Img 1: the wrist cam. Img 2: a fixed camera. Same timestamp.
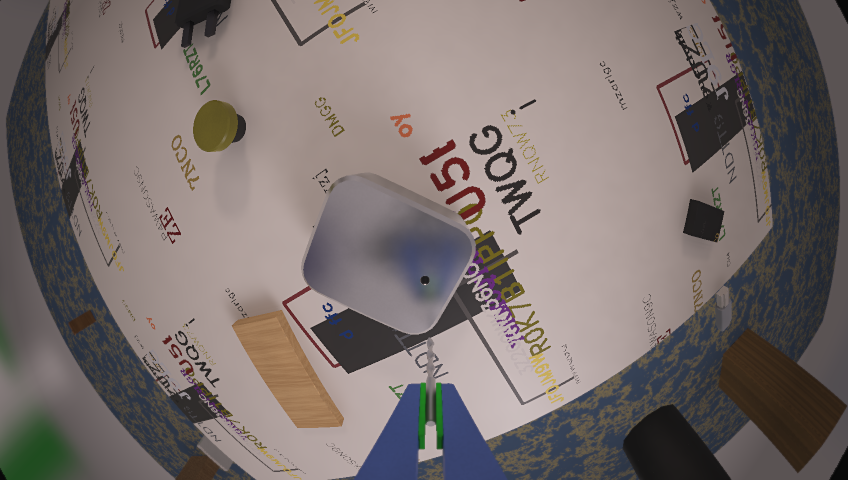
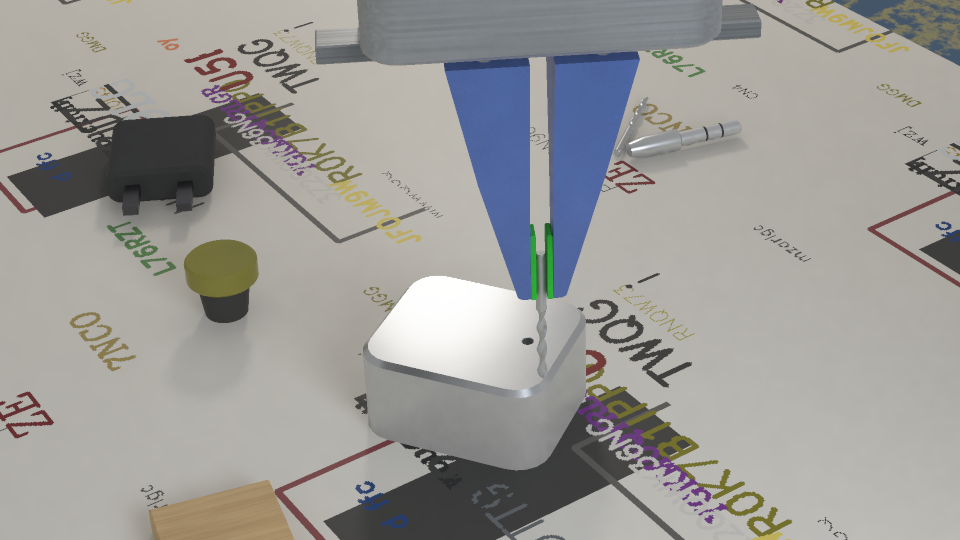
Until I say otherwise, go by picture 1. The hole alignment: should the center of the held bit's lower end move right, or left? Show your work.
Leading end at (430, 340), hole at (424, 280)
Gap along the axis ≈ 5.3 mm
Pushed straight in, it lands at (430, 333)
Its miss has a component of 6.3 px right
Scale that way ≈ 2.25 px/mm
Offset = 6.3 / 2.25 = 2.8 mm
Final answer: left

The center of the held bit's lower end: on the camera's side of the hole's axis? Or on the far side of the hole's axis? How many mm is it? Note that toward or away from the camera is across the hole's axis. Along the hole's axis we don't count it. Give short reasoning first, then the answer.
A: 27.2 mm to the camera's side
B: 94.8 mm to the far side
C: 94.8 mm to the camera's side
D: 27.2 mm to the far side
Picture 1: leading end at (430, 340), hole at (424, 280)
Picture 2: leading end at (542, 376), hole at (527, 341)
Let g be the gap along the axis, d the offset away from picture 1's camera, and s the offset to the right in picture 1
s ≈ 2.8 mm
In picture 1 it looks 27.0 mm out along the axis: 0.39 g + 0.92 d - 0.03 s = 27.0
In picture 2 it looks -11.7 mm out along the axis: 0.8 g - 0.59 d + 0.04 s = -11.7
Solving: g = 5.3 mm, d = 27.2 mm
Final answer: D
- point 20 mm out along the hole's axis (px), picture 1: (424, 301)
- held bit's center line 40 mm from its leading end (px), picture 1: (430, 403)
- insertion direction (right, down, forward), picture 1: [0.04, -0.24, 0.97]
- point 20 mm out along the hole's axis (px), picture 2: (526, 293)
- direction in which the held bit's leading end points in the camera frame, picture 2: [0.03, 0.83, 0.56]
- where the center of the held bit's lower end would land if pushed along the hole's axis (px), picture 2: (542, 388)
